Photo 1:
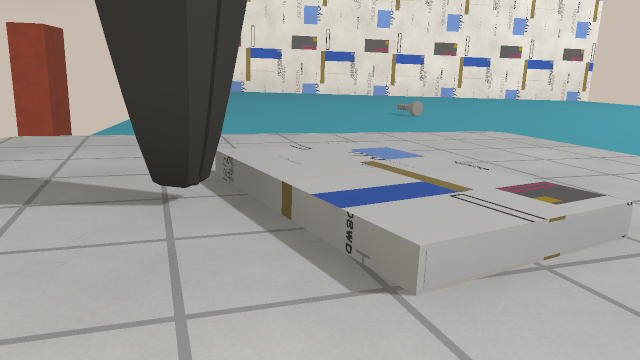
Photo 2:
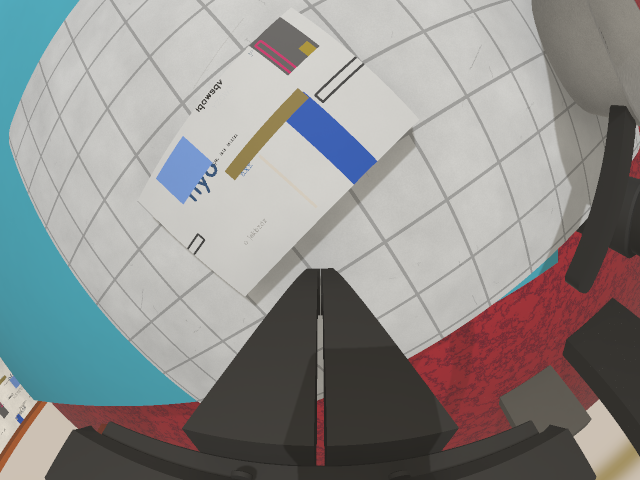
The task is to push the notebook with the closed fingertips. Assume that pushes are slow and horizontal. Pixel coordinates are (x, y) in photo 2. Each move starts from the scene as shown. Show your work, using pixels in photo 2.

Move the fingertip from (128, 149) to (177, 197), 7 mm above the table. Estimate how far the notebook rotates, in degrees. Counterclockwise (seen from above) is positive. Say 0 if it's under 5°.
Center of mass: (262, 154)
Looking along the push, its line passes 51 mm right of the center of mass.
Pushing on the right turns it counterclockwise.
Answer: 16

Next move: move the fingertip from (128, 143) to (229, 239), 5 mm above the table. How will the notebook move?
Center of mass: (262, 154)
Looking along the push, its line passes 49 mm right of the center of mass.
Pushing on the right turns it counterclockwise.
Answer: It slides, and turns counterclockwise by about 40° (seen from above).

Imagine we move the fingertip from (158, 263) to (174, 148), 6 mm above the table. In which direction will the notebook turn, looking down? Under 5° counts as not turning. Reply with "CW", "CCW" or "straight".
Center of mass: (262, 154)
Looking along the push, its line passes 52 mm left of the center of mass.
Pushing on the left turns it clockwise.
Answer: CW

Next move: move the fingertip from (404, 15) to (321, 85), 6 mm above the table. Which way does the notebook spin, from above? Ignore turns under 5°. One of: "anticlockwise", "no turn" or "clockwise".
Center of mass: (262, 154)
Looking along the push, its line passes 2 mm right of the center of mass.
That leaves almost no lever to turn it.
Answer: no turn

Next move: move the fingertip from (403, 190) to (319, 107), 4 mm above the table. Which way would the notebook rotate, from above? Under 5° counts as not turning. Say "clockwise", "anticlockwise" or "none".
Center of mass: (262, 154)
Looking along the push, its line passes 38 mm right of the center of mass.
Pushing on the right turns it counterclockwise.
Answer: anticlockwise

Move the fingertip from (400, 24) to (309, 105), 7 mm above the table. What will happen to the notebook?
Center of mass: (262, 154)
Looking along the push, its line passes 1 mm left of the center of mass.
That leaves almost no lever to turn it.
Answer: It slides along with almost no turn.
